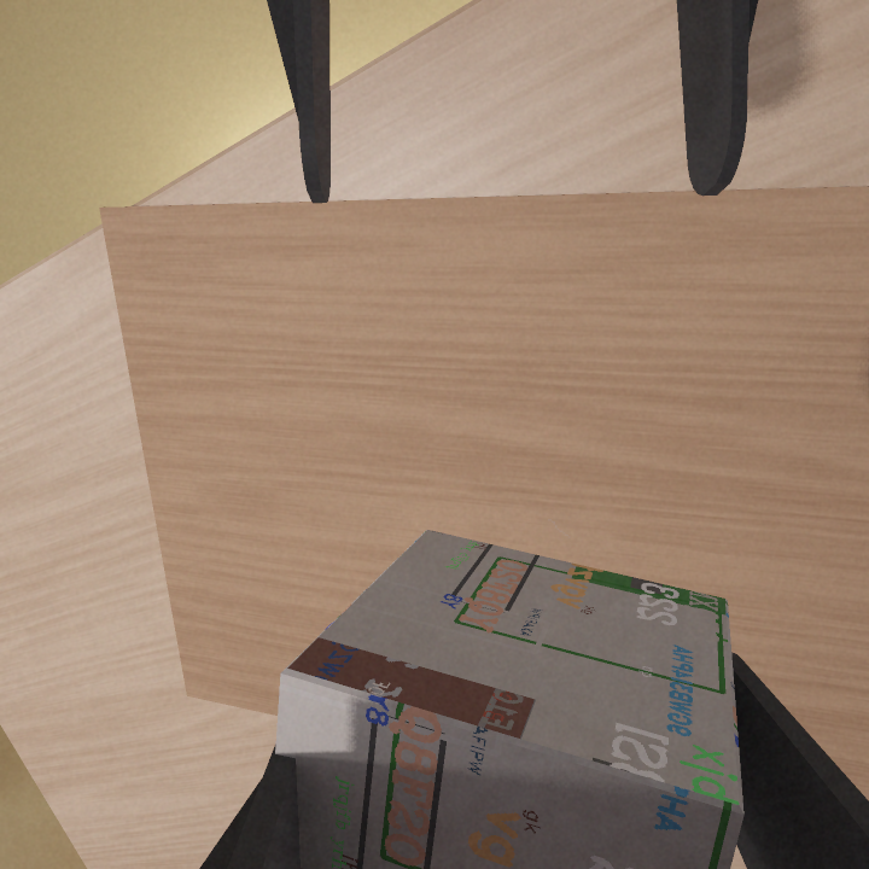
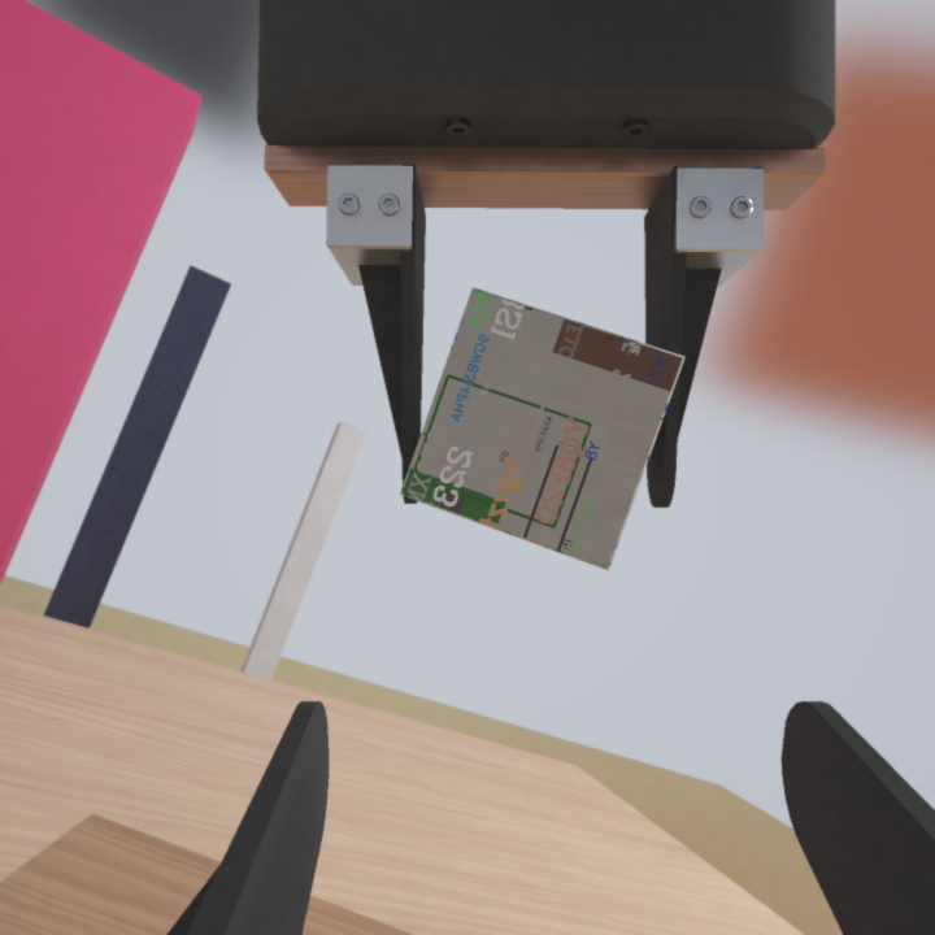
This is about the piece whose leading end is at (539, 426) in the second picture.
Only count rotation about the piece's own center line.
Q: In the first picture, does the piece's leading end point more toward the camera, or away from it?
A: Toward
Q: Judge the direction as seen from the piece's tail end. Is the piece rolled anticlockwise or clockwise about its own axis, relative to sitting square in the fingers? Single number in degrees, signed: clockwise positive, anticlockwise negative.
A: -19
